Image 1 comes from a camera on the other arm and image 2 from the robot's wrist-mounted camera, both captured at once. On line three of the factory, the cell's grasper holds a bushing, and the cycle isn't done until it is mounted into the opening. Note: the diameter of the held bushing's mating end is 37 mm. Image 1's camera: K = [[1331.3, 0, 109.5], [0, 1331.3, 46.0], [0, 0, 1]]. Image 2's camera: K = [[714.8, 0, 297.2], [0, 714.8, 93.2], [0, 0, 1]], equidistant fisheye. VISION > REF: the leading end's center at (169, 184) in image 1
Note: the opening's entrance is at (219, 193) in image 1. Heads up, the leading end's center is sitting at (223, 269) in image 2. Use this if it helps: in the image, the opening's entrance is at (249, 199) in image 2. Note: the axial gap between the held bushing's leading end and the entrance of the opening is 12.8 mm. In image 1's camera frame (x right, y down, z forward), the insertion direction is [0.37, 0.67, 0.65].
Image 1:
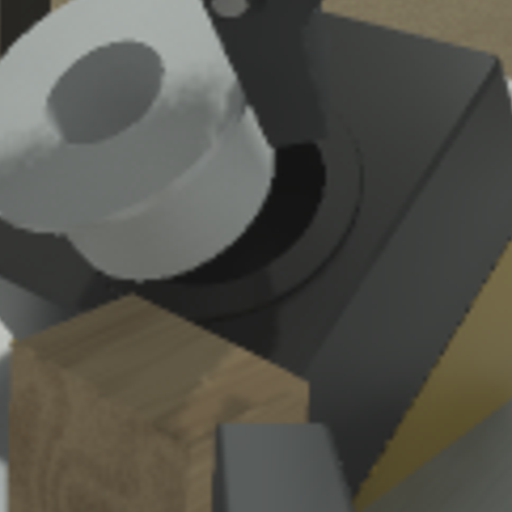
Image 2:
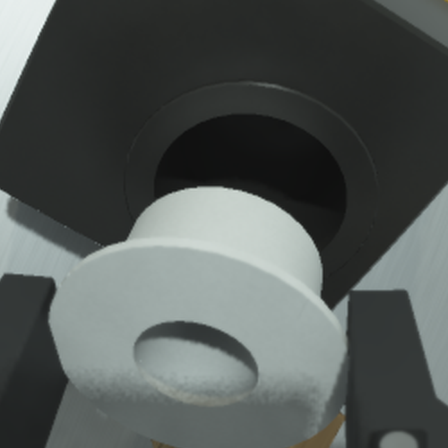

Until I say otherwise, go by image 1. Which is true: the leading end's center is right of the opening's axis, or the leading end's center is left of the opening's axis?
left
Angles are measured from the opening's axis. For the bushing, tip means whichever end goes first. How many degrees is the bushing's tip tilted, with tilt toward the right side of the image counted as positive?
4°
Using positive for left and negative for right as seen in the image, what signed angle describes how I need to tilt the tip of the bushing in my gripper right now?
4°
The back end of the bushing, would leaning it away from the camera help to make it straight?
No
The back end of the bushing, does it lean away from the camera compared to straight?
Yes
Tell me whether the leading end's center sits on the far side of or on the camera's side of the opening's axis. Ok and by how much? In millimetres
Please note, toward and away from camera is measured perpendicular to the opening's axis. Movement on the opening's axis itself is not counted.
camera's side, 4.6 mm
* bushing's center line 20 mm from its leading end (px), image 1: (116, 110)
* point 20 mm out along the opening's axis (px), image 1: (180, 120)
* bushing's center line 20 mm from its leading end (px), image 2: (201, 345)
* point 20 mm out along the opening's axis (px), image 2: (239, 265)
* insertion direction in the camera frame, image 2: [0.03, -0.44, 0.90]
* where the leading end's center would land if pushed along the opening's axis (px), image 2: (230, 228)
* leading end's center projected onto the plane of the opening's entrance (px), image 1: (194, 229)
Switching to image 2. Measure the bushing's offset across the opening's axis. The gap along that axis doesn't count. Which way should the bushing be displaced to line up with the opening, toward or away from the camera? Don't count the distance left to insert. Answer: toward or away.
toward
